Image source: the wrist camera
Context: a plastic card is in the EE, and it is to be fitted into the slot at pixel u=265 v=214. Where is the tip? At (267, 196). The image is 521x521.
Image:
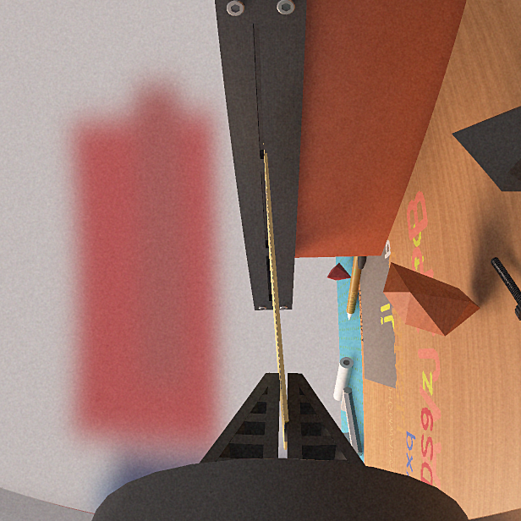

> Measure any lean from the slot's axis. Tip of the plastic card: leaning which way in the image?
Left
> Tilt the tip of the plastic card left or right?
Right
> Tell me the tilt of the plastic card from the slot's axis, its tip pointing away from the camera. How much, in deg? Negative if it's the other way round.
3
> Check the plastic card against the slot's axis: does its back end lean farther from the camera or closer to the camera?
closer
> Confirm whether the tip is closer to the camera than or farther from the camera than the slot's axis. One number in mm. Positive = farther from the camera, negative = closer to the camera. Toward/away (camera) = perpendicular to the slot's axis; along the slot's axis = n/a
-24
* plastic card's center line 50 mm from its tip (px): (276, 320)
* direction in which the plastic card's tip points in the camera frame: [-0.08, -0.81, 0.58]
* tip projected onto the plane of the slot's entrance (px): (267, 178)
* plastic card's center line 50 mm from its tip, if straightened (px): (268, 324)
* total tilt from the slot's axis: 4 deg
